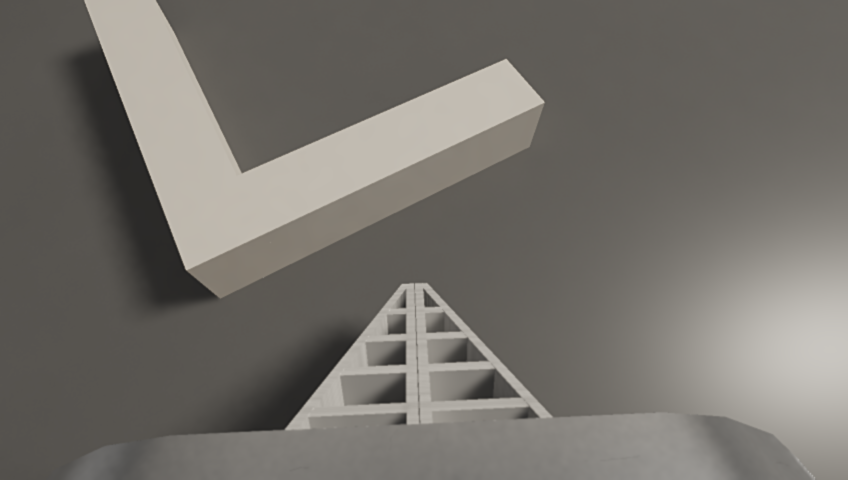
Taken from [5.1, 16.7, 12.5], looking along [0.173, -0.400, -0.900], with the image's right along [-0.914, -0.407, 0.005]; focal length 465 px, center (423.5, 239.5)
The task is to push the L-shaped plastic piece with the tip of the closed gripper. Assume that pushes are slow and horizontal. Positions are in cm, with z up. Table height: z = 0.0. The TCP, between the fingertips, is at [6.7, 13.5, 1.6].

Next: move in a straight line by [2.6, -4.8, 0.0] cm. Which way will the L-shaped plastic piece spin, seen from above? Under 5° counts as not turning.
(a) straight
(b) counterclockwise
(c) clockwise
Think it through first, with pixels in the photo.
The push goes from [415, 303] to [401, 127].
In the photo, it goes mostly up.
The center of mass is at [273, 139]. Projected to the push's height, it's at [267, 127].
The push's line passes right of the center of mass.
Pushing up, right of the center of mass, turns it counterclockwise.
Answer: b

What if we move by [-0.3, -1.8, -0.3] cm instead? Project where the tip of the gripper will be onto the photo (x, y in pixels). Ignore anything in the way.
[454, 254]

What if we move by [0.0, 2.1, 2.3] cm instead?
[366, 364]

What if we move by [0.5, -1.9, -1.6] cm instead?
[426, 255]

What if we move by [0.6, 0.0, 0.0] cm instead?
[391, 293]

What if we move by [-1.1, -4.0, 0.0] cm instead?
[513, 192]
